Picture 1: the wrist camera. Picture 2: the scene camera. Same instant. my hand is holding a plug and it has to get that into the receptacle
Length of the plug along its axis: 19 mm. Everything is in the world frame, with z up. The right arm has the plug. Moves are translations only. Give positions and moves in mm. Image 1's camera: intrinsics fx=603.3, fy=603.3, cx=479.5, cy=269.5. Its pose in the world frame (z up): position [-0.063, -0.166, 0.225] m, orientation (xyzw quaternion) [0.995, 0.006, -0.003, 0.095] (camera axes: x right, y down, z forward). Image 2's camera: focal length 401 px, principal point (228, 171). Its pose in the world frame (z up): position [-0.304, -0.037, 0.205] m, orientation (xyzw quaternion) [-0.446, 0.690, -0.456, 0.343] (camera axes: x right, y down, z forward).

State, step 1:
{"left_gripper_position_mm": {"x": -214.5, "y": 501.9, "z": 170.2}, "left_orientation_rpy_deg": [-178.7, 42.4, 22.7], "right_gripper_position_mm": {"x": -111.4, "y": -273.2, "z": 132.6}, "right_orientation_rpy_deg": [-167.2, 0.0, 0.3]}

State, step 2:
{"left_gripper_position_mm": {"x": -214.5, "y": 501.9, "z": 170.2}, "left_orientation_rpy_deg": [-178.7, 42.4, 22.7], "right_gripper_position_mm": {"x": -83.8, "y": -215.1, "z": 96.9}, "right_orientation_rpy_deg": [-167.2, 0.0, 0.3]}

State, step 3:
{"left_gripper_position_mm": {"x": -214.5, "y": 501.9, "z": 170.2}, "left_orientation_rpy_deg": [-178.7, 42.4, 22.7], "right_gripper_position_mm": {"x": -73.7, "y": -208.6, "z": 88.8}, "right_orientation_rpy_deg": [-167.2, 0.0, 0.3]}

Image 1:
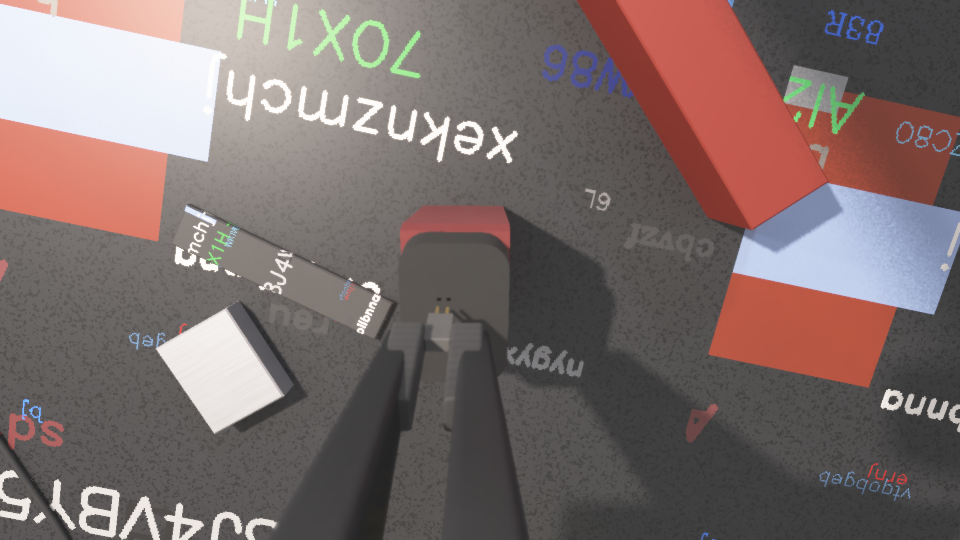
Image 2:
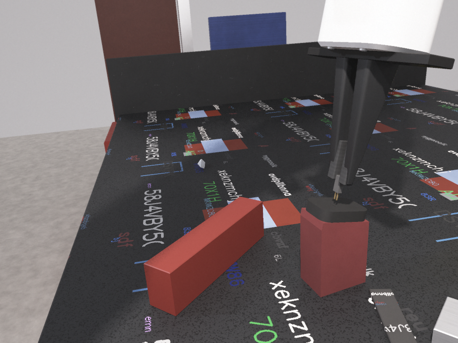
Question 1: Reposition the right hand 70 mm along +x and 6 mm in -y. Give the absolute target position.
{"x": -3.7, "y": -214.6, "z": 88.8}
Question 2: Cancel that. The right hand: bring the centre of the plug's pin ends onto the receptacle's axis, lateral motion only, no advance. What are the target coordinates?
{"x": -73.7, "y": -208.7, "z": 88.8}
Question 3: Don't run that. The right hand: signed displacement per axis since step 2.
{"x": 10.1, "y": 6.5, "z": -8.1}
